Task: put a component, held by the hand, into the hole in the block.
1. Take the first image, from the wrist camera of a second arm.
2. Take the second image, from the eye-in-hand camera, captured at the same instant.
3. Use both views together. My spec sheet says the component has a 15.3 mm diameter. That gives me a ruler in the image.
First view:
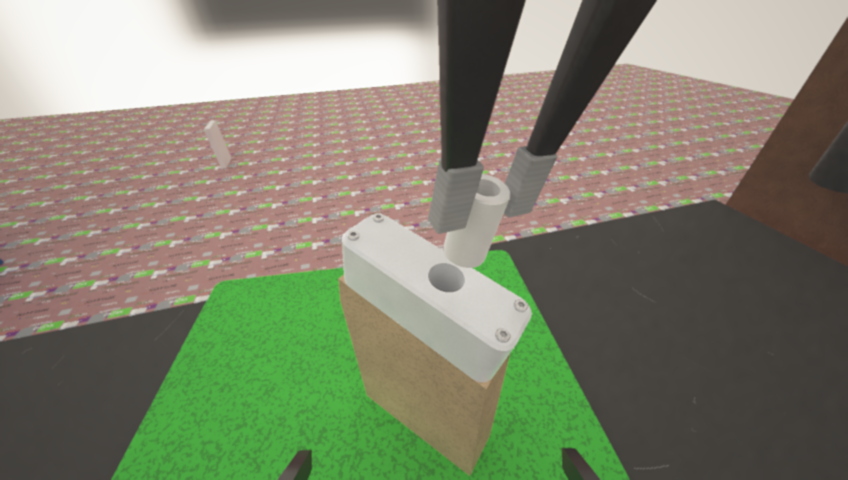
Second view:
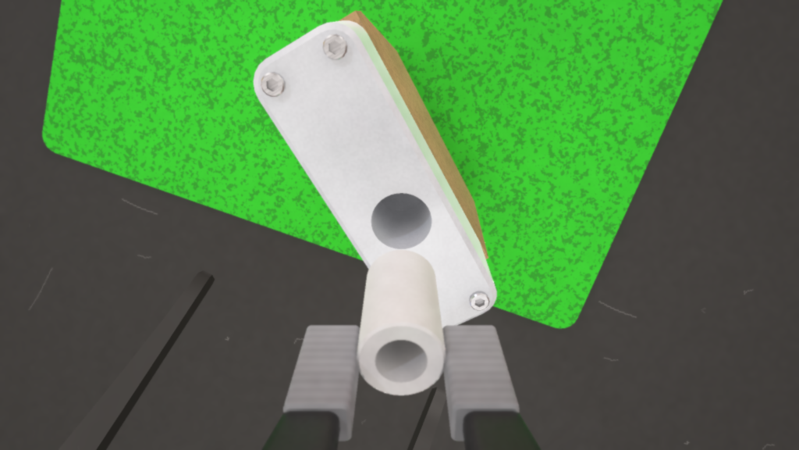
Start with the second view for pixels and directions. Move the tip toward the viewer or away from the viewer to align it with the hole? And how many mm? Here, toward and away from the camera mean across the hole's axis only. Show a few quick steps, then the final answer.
The second view: tip at (401, 281), hole at (401, 221)
The first view: tip at (464, 251), hole at (446, 277)
Let g be the gap along the axis, d the offset away from the second view's camera, and s the offset to the right in the second view
s ≈ 0.0 mm
In the second view it looks 13.0 mm out along the axis: 0.38 g + 0.92 d = 13.0
In the first view it looks 10.6 mm out along the axis: 0.65 g - 0.57 d + 0.5 s = 10.6
Solving: g = 21.1 mm, d = 5.4 mm
So: toward, 5.4 mm
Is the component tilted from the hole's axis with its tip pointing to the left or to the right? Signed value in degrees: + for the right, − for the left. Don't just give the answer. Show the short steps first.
Tip at (401, 281)
20 mm back along its center line: (401, 334)
If it were straight, that would be at (401, 334)
The difference has a component of 0.0 px to the left
At about 5.43 px/mm, that's 0.0 / 5.43 = 0.0 mm
Its back end leans asin(0.0 / 20) = 0° that way
So: 0
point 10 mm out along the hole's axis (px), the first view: (451, 261)
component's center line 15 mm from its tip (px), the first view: (474, 220)
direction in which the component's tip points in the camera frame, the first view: [-0.14, 0.71, 0.70]
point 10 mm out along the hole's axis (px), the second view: (401, 238)
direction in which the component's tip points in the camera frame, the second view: [0.00, -0.39, 0.92]
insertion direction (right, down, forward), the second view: [0.00, -0.39, 0.92]
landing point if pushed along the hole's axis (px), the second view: (401, 240)
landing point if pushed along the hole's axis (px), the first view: (452, 287)
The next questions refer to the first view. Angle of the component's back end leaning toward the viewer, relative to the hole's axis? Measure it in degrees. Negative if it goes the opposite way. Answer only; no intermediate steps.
0
